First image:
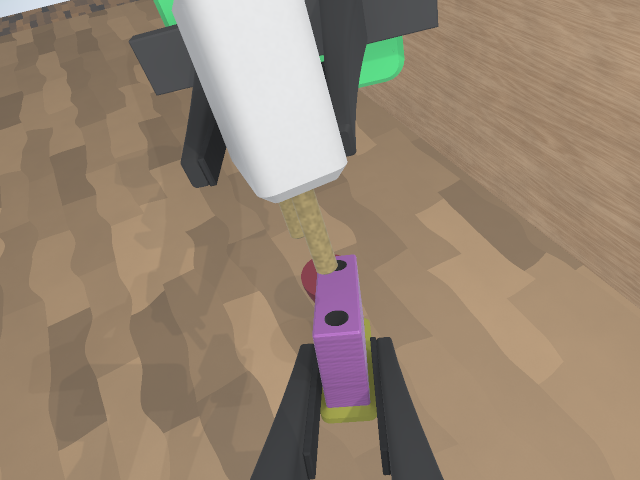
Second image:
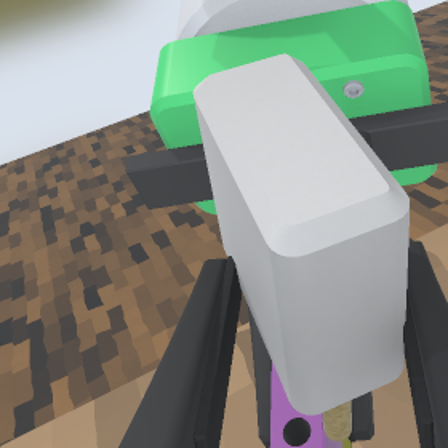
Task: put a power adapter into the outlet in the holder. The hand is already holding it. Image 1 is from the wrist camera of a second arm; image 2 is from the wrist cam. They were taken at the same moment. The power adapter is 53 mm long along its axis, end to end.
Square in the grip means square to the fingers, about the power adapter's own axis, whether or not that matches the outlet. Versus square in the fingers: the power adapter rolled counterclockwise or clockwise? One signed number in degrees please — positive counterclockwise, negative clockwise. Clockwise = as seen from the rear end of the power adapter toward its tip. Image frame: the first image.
22
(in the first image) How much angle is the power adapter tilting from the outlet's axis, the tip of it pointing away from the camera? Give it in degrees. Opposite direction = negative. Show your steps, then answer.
If it were straight, the power adapter would be seen about 60° from end-on
It's seen about 62° from end-on
Its rear end leans 62 - 60 = 2° farther from the camera, so its tip points closer to the camera
So: -2
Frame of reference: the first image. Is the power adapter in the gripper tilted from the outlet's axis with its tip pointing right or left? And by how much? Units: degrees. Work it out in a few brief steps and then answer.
Tip at [312, 250]
30 mm back along its center line: [265, 113]
If it were straight, that would be at [287, 108]
The difference has a component of 22.6 px left
At about 5.51 px/mm, that's 22.6 / 5.51 = 4.1 mm
Its rear end leans asin(4.1 / 30) = 8° that way, so its tip points right
So: 8° right
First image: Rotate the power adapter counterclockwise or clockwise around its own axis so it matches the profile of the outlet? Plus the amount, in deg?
22° clockwise
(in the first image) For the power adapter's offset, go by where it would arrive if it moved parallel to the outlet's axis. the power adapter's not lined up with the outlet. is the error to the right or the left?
to the left
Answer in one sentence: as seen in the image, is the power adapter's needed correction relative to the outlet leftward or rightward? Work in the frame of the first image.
Its needed correction is rightward.
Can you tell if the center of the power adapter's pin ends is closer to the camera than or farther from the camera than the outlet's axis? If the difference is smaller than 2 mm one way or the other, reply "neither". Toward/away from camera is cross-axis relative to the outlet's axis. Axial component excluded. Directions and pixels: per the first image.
Farther
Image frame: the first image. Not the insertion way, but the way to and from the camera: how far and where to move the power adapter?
5.0 mm closer to the camera
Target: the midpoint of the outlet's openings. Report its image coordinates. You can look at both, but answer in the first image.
[336, 289]
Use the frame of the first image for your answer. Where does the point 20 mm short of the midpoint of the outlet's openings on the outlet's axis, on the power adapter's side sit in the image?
[323, 203]
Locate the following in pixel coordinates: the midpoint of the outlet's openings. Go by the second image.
[296, 377]
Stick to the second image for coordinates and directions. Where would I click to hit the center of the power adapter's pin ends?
[312, 375]
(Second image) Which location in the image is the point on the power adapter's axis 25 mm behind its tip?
[302, 277]
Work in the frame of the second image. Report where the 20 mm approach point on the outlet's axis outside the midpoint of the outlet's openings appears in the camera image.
[270, 309]
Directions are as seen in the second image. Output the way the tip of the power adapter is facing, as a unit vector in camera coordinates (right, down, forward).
[0.07, 0.81, 0.59]
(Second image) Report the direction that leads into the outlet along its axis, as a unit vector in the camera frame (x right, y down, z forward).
[0.21, 0.79, 0.57]
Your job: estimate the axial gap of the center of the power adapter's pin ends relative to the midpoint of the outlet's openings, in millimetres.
7.4
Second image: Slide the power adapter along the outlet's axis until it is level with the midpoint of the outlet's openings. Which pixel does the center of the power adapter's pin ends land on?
[321, 399]
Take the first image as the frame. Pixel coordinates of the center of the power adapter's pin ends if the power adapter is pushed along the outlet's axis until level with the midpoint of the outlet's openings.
[317, 279]
